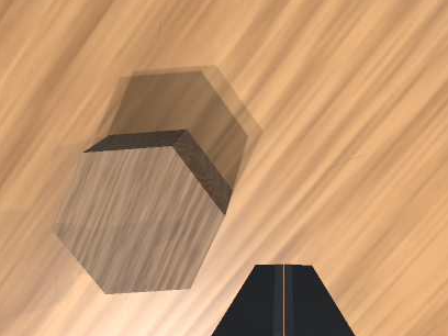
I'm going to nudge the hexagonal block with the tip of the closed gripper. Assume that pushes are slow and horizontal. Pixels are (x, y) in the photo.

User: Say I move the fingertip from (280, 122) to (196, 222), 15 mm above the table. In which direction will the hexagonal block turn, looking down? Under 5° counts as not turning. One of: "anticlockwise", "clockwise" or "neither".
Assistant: clockwise
